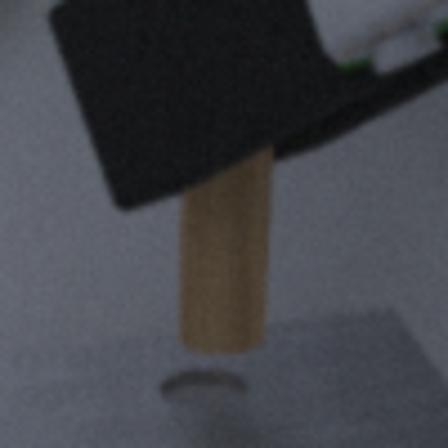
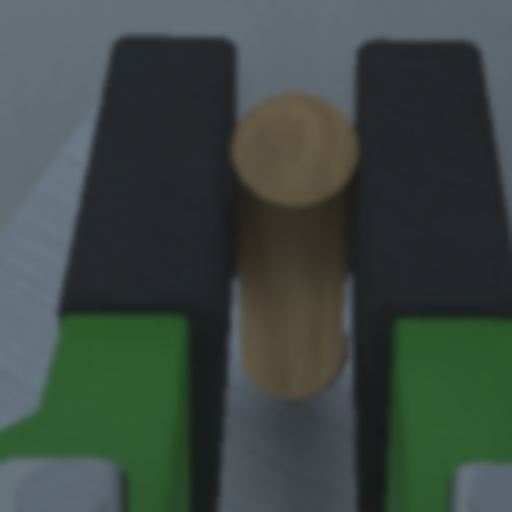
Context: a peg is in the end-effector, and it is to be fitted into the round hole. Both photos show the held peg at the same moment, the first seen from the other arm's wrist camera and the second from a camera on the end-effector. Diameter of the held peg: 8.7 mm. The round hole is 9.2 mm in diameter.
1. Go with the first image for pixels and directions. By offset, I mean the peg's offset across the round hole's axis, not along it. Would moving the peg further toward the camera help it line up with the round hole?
No
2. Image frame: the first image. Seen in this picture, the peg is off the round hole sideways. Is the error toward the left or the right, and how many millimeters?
Toward the right, 1.7 mm
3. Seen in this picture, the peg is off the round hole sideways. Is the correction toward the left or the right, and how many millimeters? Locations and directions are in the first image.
Toward the left, 1.7 mm
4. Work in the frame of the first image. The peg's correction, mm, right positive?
-1.7 mm
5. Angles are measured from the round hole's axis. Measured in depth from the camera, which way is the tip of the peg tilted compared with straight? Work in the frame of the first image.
Toward the camera
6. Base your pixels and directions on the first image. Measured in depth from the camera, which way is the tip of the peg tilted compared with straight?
Toward the camera
